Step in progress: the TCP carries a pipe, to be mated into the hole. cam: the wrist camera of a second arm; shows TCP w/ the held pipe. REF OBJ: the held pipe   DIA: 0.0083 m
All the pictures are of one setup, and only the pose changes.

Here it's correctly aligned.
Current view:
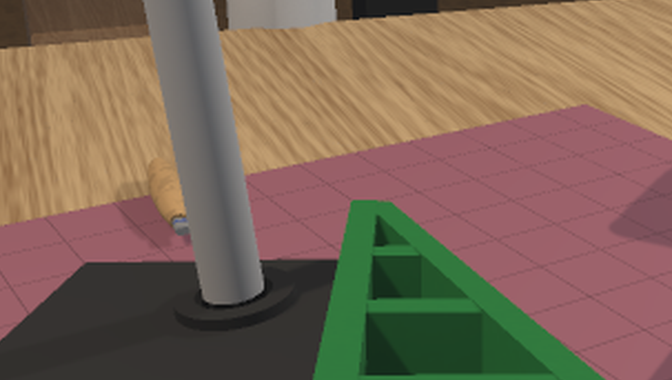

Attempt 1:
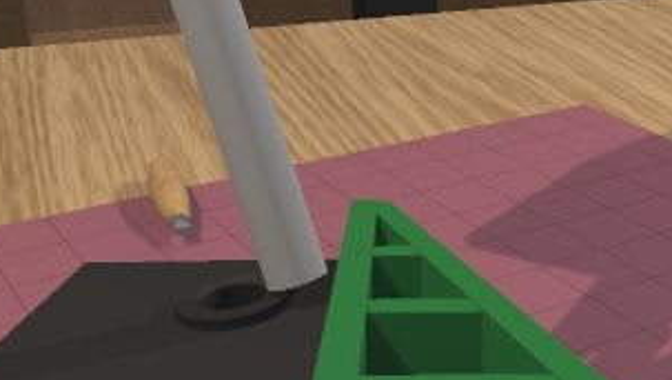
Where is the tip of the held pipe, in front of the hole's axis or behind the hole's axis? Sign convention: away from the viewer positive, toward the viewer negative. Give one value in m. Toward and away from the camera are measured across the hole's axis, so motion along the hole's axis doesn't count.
-0.0026

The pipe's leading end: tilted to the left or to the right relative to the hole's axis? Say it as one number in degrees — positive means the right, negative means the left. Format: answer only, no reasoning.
8.2

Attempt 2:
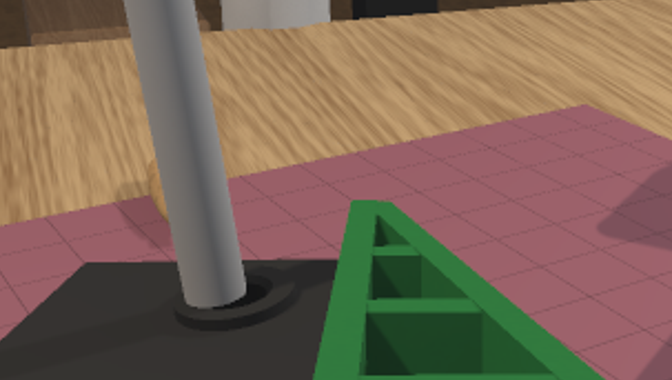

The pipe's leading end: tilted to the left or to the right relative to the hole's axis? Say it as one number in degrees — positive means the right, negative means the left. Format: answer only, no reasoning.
-0.1

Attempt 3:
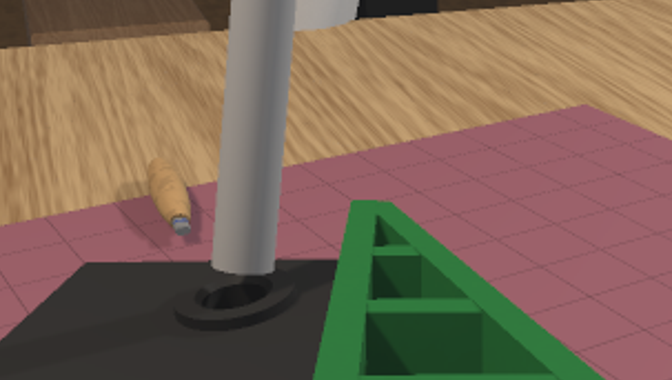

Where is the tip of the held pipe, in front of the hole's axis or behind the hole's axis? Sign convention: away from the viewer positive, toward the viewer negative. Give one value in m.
0.0004

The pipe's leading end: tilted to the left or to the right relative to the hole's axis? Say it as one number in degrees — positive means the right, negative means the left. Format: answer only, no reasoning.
-14.6

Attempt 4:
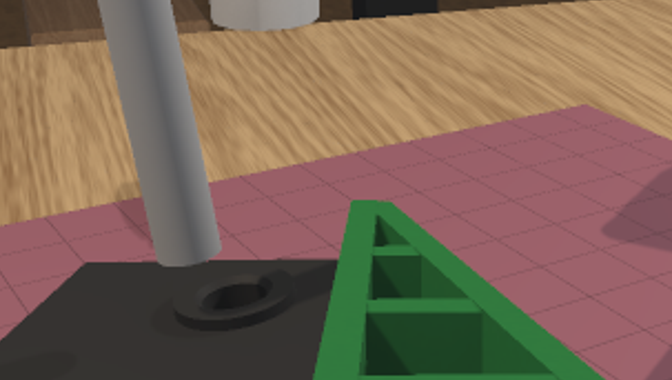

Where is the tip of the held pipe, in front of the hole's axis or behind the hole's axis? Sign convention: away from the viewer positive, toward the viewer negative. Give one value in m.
-0.0042

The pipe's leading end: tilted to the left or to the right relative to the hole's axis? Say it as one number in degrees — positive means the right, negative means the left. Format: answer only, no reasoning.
0.8

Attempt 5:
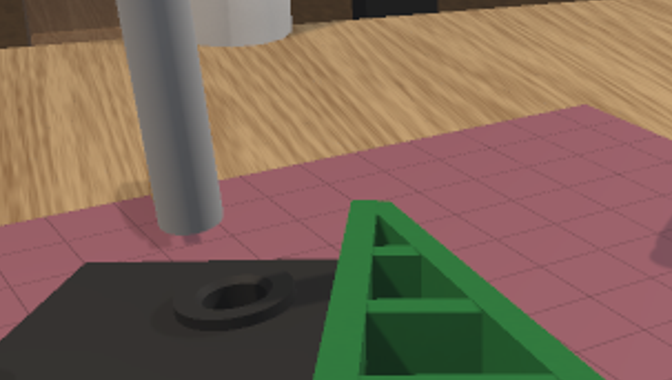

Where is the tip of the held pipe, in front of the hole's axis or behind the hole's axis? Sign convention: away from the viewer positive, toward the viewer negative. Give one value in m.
-0.0032

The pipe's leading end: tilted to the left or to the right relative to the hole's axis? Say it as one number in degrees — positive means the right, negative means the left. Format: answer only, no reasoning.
-1.4

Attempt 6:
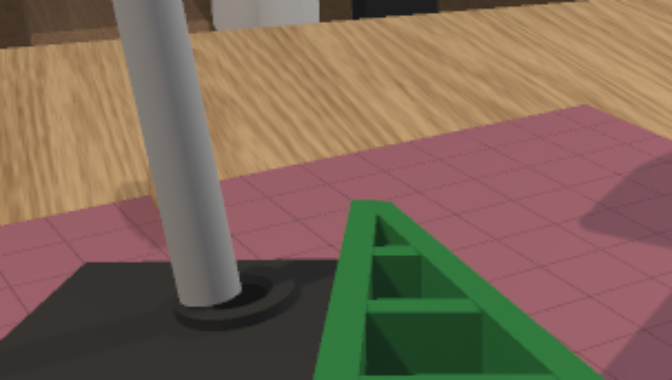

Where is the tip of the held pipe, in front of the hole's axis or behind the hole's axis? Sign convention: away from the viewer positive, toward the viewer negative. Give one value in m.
-0.0002

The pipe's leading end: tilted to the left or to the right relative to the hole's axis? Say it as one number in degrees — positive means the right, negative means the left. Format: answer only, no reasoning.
0.9

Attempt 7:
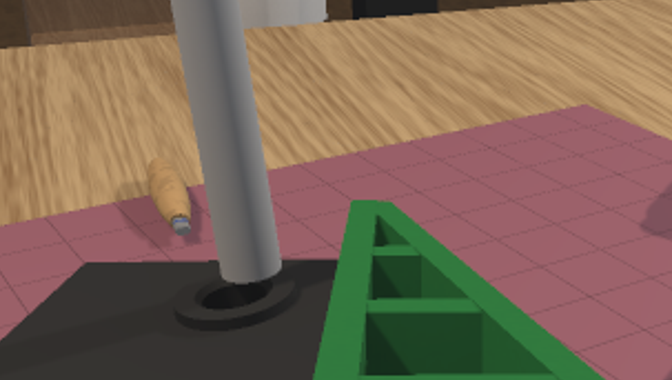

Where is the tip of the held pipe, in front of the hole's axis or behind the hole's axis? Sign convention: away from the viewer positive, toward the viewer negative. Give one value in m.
0.0027

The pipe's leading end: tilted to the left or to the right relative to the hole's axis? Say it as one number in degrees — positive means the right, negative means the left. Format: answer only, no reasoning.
-0.4
